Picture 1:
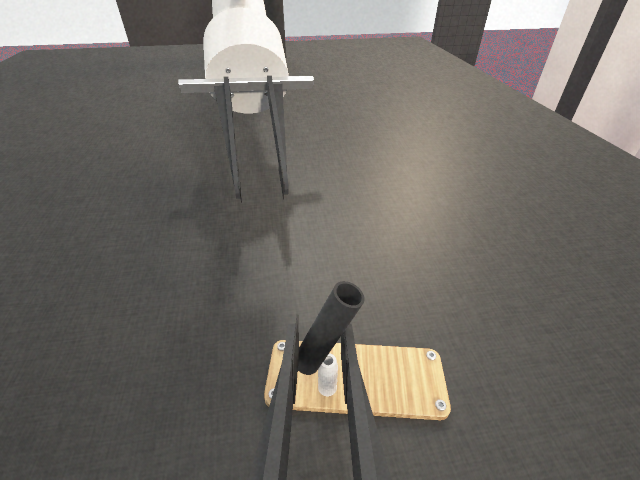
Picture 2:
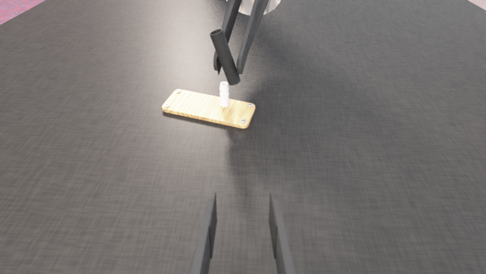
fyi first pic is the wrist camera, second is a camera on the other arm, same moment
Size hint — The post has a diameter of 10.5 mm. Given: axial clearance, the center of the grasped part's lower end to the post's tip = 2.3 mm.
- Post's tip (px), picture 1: (328, 360)
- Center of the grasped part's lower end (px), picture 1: (306, 362)
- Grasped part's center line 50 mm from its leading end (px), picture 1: (345, 300)
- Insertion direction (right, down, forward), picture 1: [0.00, 0.76, 0.65]
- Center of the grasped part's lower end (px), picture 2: (234, 82)
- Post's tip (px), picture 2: (224, 83)
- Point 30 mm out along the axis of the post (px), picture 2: (223, 57)
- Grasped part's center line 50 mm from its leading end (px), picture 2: (217, 35)
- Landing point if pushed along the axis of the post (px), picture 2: (234, 83)
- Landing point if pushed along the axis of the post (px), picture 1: (306, 364)
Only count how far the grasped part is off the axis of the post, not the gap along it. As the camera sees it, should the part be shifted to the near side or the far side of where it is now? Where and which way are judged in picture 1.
the far side
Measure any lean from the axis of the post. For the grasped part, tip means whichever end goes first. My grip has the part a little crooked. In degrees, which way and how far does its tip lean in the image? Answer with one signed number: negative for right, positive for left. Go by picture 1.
20°
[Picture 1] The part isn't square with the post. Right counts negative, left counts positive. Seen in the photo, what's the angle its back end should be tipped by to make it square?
20°
